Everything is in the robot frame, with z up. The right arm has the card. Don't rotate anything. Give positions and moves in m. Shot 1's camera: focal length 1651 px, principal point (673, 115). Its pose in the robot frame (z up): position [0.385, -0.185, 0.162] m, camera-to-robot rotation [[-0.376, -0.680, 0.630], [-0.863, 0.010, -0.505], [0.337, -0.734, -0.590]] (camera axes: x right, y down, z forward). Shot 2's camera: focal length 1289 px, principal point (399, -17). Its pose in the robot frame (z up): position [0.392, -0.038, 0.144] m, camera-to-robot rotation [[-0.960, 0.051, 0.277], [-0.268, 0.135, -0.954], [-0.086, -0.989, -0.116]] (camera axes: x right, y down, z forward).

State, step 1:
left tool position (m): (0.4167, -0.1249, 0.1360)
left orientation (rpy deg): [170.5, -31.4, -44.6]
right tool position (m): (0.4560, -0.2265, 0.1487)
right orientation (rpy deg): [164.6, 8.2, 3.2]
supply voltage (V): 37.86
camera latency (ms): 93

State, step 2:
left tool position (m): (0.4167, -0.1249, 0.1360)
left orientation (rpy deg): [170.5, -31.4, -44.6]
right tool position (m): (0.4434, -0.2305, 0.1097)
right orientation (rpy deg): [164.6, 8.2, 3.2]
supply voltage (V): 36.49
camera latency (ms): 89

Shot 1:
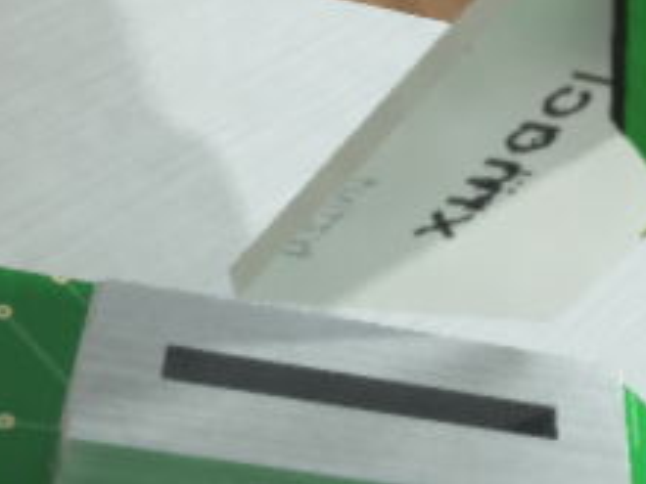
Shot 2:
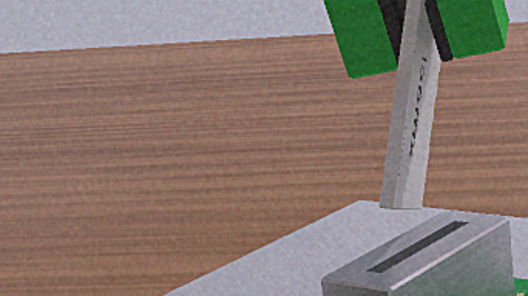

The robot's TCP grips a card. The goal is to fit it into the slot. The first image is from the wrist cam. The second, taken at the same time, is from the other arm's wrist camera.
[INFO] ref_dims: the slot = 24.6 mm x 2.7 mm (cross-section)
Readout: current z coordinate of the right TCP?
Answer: 0.1097 m
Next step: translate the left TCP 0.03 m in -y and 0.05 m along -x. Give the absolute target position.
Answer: (0.3667, -0.1549, 0.1360)
